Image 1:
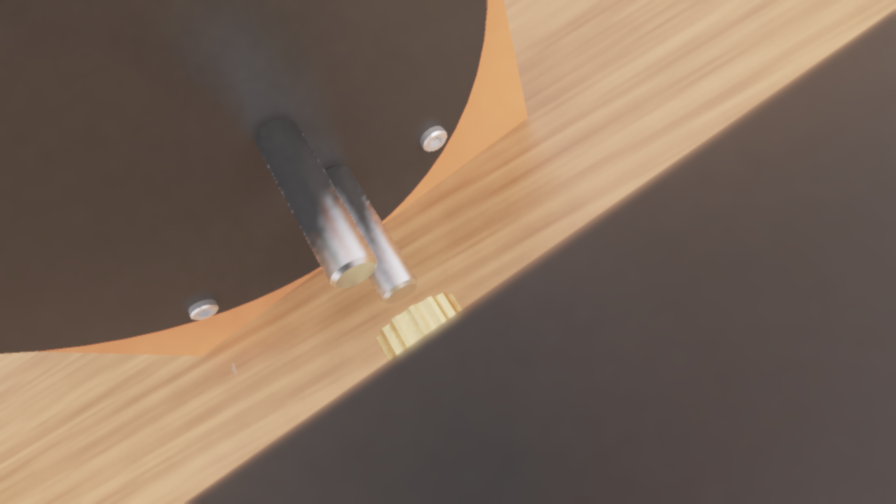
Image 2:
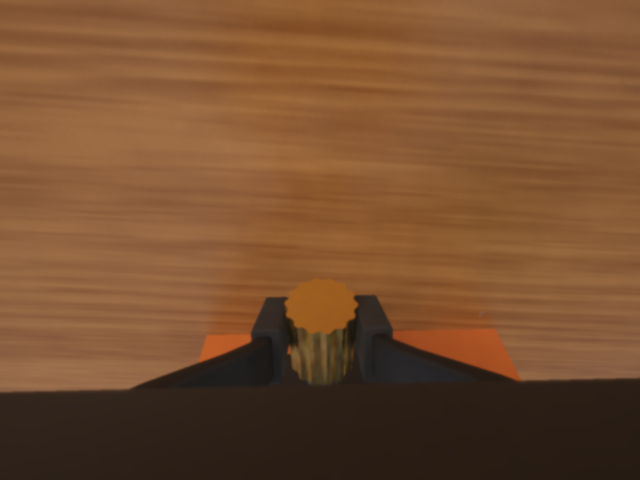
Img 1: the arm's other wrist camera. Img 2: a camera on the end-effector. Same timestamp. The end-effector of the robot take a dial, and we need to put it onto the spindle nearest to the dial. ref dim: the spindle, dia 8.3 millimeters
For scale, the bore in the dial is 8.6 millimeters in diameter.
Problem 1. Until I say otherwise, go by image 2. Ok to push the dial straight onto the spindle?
Yes. It's lined up and straight, so guide it straight on.
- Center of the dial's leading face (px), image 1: x=415, y=318
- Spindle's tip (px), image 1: x=401, y=293
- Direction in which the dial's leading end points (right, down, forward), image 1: [-0.52, -0.78, 0.35]
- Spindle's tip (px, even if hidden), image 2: x=322, y=368
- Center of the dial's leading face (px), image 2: x=322, y=356
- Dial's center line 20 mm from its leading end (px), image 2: x=321, y=307
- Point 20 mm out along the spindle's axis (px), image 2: x=321, y=323
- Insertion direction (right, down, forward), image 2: [0.02, 0.80, 0.60]
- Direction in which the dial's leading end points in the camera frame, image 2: [0.02, 0.80, 0.60]
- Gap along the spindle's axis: 5.8 mm
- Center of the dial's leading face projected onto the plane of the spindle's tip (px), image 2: x=322, y=368
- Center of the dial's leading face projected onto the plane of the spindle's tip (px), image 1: x=401, y=294
